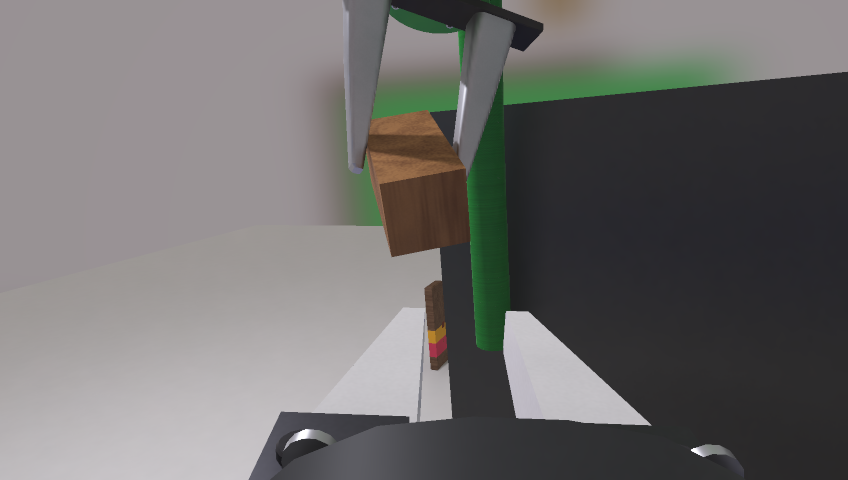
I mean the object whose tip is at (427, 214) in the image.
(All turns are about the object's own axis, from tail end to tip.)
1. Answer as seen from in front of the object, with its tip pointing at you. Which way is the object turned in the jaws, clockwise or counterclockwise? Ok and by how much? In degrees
25.3 deg counterclockwise
